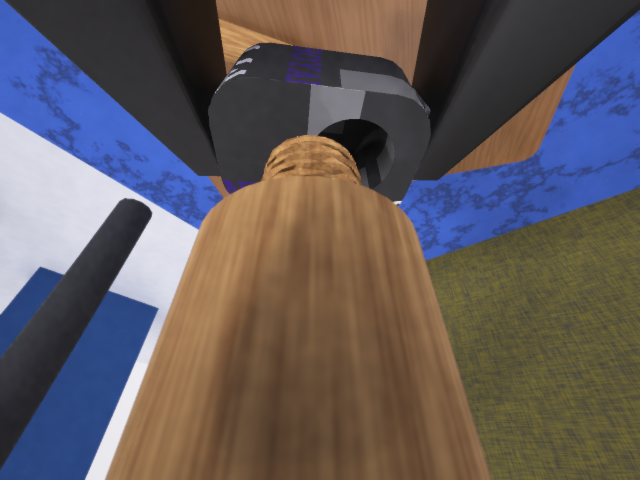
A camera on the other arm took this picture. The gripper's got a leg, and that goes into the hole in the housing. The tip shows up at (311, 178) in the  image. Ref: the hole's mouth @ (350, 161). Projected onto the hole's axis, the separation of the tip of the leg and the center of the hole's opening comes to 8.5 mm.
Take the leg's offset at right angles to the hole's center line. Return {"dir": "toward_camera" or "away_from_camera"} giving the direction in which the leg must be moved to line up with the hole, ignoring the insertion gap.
{"dir": "away_from_camera"}

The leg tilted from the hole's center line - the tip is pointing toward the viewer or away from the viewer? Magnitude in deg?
Away, 2°

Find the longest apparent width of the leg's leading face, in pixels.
87 px

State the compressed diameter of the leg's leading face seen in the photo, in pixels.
74 px

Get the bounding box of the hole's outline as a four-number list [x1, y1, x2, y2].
[307, 118, 394, 195]

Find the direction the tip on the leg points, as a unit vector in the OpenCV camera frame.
[0.00, -0.74, 0.68]

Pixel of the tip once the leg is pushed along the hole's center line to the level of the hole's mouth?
(313, 150)

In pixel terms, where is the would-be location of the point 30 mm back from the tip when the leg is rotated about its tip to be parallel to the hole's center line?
(300, 374)

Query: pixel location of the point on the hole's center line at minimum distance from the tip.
(353, 189)

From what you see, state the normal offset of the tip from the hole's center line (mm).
7.6 mm
